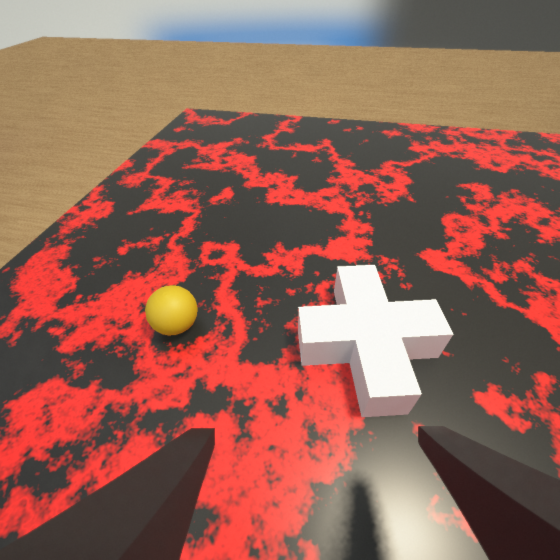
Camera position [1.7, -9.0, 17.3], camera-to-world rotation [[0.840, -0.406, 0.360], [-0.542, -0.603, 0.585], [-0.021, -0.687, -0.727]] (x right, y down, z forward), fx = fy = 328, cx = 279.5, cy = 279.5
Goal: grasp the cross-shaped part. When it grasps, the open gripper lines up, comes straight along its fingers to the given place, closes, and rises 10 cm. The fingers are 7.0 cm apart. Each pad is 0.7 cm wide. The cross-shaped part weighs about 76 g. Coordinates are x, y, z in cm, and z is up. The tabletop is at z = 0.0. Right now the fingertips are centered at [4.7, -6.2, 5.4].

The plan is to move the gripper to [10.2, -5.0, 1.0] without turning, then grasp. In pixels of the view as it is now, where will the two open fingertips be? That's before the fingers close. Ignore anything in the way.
[313, 383] and [447, 381]

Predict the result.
It's held firmly, and lifts cleanly.
